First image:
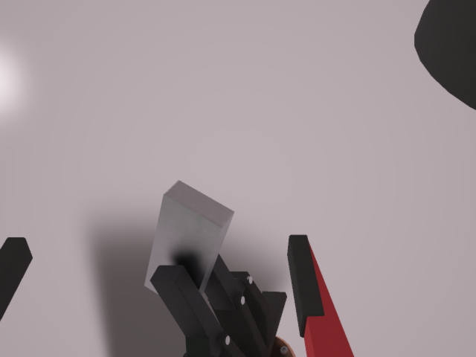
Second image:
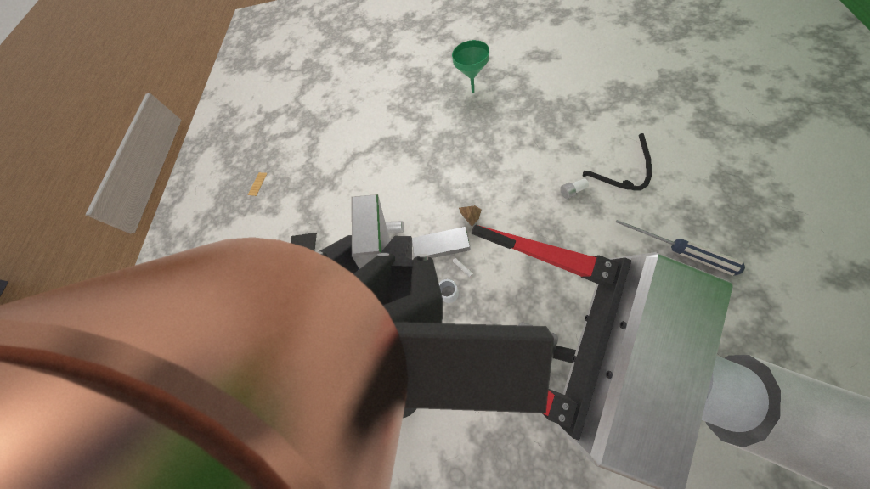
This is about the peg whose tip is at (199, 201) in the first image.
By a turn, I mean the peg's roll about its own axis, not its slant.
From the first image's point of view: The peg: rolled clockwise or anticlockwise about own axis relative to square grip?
clockwise
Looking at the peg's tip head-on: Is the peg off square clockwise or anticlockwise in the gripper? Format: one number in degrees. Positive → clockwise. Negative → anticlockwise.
8
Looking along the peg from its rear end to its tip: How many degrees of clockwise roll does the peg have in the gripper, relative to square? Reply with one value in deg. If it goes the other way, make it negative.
-8
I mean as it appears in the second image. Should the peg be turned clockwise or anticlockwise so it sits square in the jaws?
clockwise
